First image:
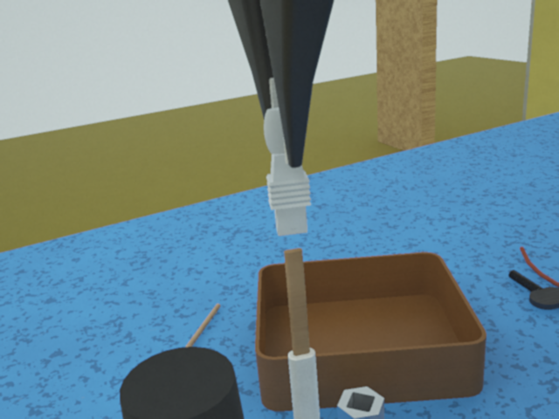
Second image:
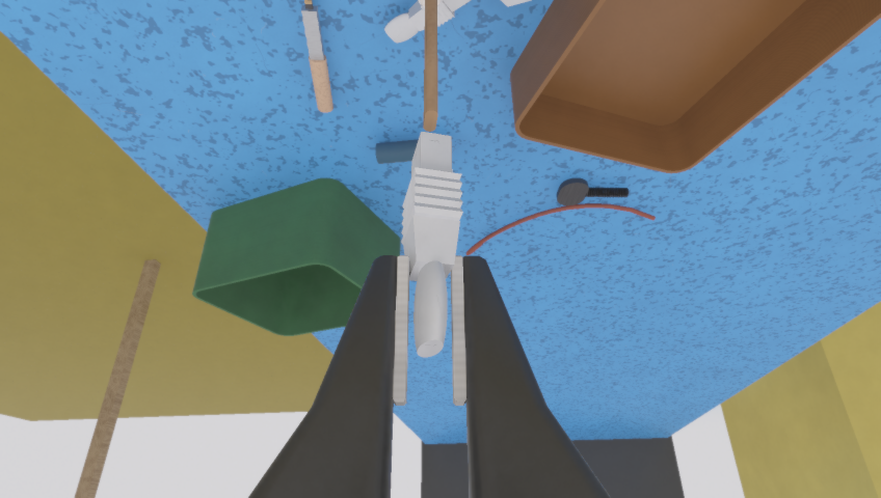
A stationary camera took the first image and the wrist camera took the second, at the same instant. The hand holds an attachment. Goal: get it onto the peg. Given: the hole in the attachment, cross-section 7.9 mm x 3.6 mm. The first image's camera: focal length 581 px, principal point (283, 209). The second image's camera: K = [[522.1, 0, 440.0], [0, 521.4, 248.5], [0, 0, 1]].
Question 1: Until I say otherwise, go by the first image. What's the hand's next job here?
Roll the attachment 6° counterclockwise, as seen from its rear end. Then slide it straight on.
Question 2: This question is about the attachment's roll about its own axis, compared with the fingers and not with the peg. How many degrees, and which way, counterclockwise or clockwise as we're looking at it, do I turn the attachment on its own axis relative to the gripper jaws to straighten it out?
12 degrees counterclockwise
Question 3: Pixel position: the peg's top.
(293, 250)
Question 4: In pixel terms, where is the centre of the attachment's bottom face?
(291, 231)
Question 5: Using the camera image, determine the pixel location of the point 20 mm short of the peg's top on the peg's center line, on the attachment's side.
(289, 202)
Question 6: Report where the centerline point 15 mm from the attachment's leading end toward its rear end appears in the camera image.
(288, 194)
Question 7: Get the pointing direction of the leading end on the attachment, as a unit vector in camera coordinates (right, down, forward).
[0.08, 0.92, 0.38]
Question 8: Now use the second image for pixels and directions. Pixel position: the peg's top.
(430, 121)
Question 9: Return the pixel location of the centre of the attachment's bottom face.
(431, 148)
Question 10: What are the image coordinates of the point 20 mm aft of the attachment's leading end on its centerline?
(430, 222)
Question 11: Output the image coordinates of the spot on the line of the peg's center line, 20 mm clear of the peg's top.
(430, 190)
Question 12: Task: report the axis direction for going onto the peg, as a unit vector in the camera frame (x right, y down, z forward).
[-0.01, -0.88, 0.48]
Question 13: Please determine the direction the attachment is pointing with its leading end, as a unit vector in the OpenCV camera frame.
[0.00, -0.88, 0.48]
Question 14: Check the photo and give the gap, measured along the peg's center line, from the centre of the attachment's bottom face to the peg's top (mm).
8.3
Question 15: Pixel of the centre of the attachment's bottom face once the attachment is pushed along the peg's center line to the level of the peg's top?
(431, 121)
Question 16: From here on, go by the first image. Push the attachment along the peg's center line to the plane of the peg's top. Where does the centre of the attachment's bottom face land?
(293, 250)
